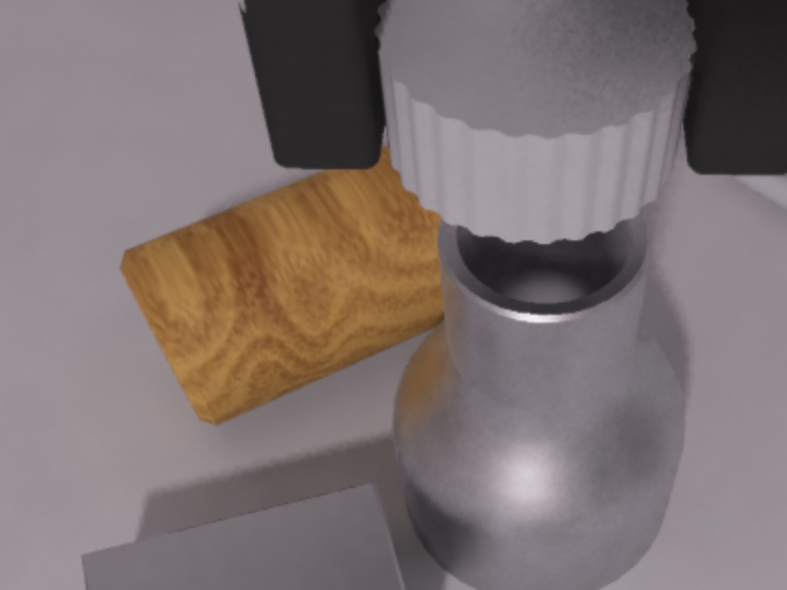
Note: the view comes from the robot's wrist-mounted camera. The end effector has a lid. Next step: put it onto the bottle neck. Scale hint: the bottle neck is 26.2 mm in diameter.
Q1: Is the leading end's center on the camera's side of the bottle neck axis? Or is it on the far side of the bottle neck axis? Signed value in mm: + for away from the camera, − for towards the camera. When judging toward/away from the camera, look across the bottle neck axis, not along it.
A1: 1.0
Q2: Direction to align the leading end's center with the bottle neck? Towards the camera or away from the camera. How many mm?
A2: towards, 1.0 mm
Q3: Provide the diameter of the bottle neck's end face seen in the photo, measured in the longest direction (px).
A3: 206 px
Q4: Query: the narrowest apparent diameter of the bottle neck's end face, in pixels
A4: 155 px
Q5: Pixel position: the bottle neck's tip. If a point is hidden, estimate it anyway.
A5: [544, 234]
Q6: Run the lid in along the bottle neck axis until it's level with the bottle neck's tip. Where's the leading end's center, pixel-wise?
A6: [531, 227]
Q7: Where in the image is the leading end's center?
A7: [532, 137]
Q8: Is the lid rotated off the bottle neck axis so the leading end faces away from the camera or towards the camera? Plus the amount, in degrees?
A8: towards, 2°
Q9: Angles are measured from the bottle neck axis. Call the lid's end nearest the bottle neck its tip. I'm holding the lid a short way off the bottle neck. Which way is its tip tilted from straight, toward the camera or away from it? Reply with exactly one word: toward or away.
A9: toward
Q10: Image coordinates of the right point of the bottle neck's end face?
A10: [647, 236]
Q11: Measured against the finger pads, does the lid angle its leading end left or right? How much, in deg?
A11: left, 1°
